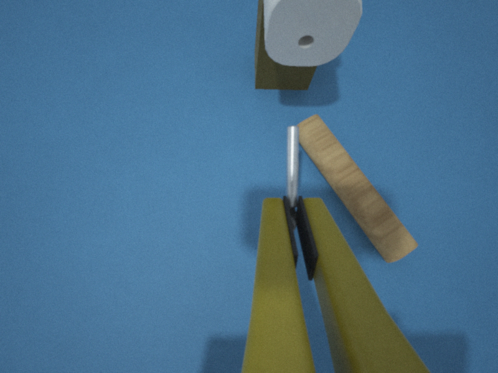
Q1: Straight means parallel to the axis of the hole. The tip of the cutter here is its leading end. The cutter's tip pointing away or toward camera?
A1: toward
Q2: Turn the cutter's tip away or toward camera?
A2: away
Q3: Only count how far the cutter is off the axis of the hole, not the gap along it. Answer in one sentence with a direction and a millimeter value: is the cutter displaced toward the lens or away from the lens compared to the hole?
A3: It is displaced 10.3 mm away from the lens.
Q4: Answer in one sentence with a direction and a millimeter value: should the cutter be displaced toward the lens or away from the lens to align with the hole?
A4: It should be displaced 10.3 mm toward the lens.
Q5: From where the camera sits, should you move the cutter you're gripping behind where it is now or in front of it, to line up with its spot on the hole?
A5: In front
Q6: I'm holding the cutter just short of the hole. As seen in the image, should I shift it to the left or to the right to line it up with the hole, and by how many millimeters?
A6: To the right, 6.0 mm
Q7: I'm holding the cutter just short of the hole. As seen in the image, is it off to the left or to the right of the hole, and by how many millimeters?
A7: To the left, 6.0 mm
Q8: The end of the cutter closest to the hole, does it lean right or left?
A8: It leans right.
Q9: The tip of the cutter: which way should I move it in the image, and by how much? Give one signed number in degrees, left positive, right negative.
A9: 5.0°
